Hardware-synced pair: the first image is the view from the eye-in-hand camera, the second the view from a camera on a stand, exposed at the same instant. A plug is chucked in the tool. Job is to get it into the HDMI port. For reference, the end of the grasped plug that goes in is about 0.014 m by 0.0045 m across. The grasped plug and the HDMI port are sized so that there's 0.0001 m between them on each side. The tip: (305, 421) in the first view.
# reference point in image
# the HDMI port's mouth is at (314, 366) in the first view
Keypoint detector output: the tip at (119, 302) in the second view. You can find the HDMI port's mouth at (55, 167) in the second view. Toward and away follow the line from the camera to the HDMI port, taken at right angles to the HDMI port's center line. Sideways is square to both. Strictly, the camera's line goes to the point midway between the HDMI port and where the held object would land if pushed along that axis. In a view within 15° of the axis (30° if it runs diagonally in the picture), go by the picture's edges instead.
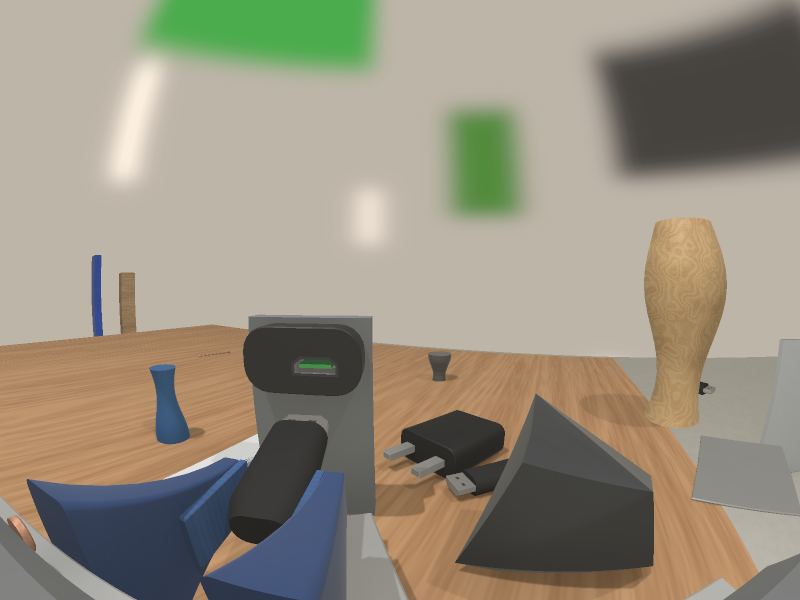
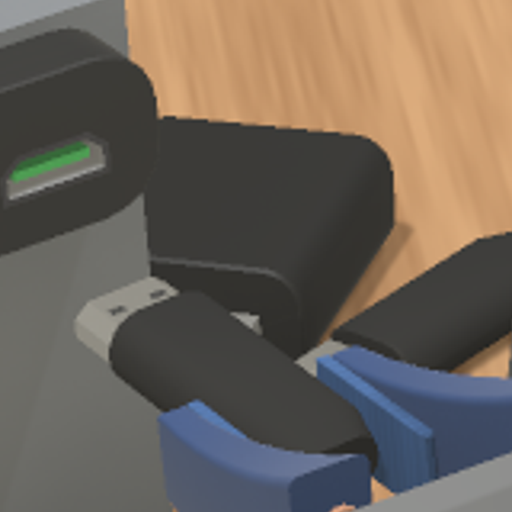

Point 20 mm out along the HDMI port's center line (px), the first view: (297, 383)
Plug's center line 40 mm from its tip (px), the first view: (269, 507)
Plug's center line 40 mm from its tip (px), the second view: (302, 443)
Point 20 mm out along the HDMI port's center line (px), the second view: (133, 224)
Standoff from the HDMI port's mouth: 14.4 mm
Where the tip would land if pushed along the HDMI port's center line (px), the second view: (63, 260)
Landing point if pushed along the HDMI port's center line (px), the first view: (316, 405)
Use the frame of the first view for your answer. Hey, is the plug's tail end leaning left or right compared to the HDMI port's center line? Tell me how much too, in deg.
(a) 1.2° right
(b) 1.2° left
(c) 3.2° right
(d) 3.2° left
c
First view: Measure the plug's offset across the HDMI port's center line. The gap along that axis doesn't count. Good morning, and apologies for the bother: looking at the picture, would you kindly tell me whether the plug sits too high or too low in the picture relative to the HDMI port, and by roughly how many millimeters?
Too low, by 13.6 mm
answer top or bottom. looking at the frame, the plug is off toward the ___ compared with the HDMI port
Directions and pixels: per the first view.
bottom
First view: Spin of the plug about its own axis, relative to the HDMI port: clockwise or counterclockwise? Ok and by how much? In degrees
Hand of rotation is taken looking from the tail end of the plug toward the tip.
0.0°
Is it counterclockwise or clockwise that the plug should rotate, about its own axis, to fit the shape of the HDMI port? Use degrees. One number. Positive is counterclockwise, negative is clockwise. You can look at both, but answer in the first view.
0.0
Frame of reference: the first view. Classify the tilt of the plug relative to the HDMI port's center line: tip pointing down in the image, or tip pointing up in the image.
Up
